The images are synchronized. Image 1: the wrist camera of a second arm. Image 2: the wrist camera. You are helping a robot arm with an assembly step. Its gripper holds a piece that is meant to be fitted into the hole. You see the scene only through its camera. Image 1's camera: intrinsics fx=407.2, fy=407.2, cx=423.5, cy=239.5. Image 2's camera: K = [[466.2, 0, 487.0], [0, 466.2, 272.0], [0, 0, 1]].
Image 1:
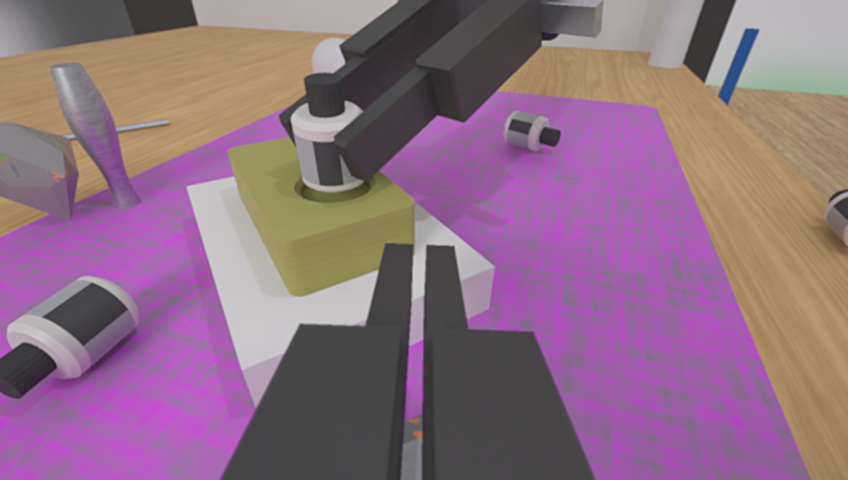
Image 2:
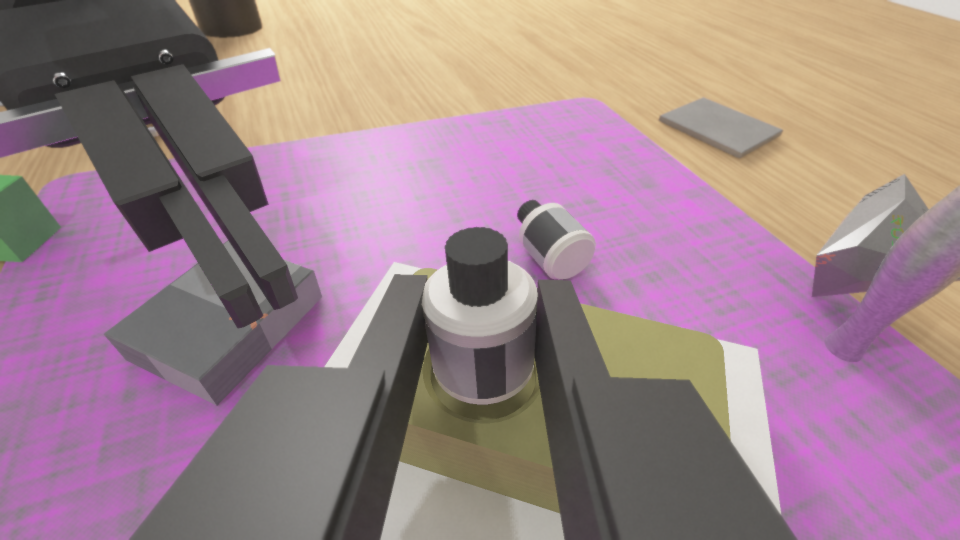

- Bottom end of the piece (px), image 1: (336, 178)
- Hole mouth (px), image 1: (335, 183)
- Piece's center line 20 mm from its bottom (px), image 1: (330, 133)
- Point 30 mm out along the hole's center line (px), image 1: (326, 112)
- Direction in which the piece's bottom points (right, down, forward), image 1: [-0.02, 0.77, 0.64]
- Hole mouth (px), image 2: (483, 367)
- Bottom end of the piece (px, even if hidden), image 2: (483, 365)
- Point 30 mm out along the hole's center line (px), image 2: (487, 292)
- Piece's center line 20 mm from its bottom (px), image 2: (480, 313)
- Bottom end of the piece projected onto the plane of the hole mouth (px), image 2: (483, 370)
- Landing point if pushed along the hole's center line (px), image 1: (337, 182)
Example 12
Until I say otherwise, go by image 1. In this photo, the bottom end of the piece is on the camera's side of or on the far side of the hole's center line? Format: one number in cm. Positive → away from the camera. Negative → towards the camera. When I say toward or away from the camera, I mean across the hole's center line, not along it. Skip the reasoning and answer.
+0.06
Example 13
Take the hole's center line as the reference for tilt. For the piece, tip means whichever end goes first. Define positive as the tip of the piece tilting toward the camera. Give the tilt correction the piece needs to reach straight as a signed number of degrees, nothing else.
5
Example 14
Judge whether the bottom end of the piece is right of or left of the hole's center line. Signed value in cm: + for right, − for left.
+0.08
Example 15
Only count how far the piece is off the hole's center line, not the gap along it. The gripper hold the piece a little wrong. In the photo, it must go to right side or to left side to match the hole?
Left side
